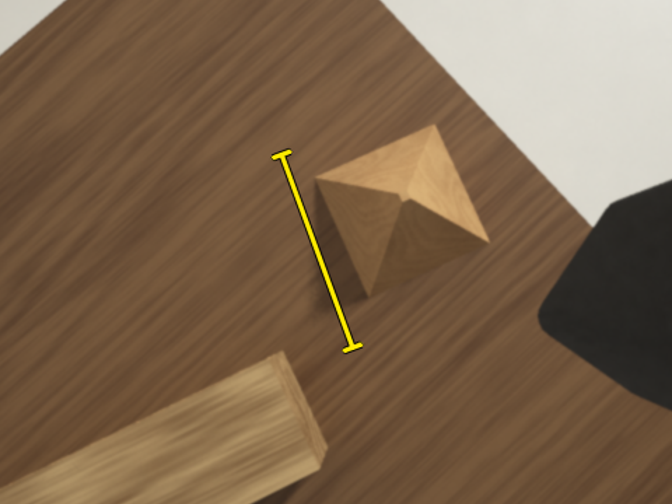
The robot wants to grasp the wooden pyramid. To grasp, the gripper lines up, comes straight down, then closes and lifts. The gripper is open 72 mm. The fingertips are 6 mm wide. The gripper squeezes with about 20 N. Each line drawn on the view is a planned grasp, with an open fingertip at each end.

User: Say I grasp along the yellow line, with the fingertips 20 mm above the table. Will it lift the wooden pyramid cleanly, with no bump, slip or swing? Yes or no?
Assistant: No
